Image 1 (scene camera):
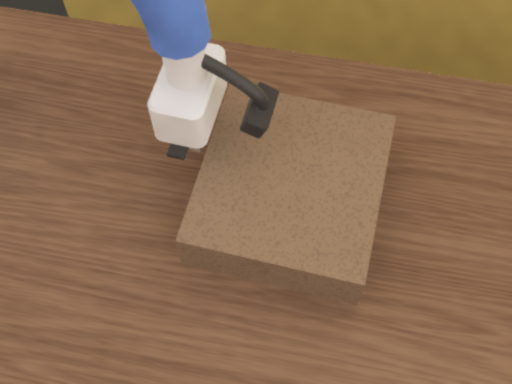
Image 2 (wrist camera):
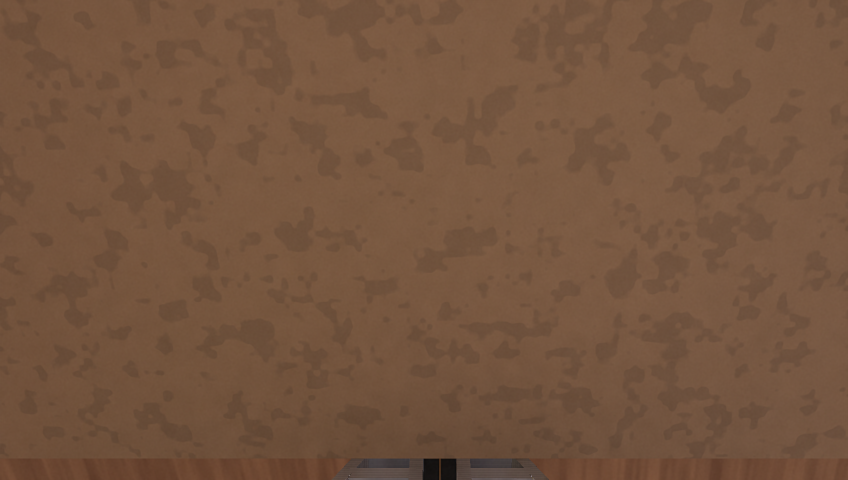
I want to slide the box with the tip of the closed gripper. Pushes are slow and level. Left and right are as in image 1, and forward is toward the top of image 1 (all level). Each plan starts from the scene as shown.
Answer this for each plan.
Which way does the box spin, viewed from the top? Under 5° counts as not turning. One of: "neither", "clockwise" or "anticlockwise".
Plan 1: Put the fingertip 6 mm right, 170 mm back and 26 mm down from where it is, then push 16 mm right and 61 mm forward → clockwise
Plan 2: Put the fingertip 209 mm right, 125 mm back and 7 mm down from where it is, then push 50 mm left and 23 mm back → clockwise
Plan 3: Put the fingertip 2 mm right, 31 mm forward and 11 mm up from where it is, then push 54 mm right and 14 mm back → clockwise
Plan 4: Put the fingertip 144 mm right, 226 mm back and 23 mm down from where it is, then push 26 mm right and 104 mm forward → anticlockwise
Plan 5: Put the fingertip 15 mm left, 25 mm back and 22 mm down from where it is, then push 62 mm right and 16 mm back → neither
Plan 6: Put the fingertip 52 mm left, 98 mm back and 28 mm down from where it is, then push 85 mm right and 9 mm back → anticlockwise
